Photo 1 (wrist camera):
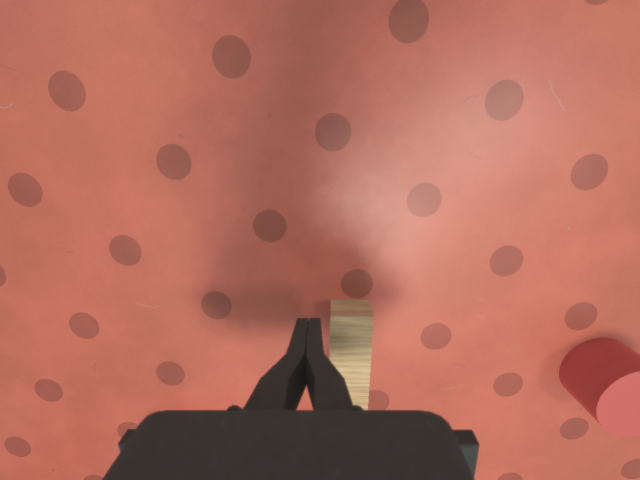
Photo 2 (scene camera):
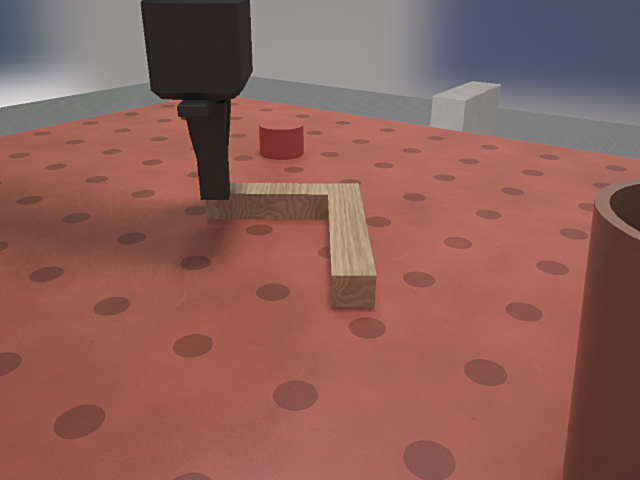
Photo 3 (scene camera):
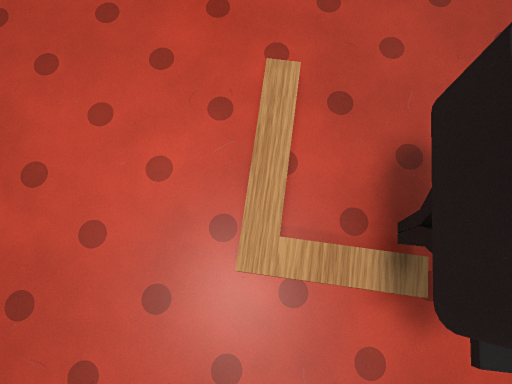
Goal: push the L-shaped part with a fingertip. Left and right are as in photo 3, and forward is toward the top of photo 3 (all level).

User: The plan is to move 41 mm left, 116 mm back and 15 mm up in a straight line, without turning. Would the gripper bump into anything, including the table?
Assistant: No.
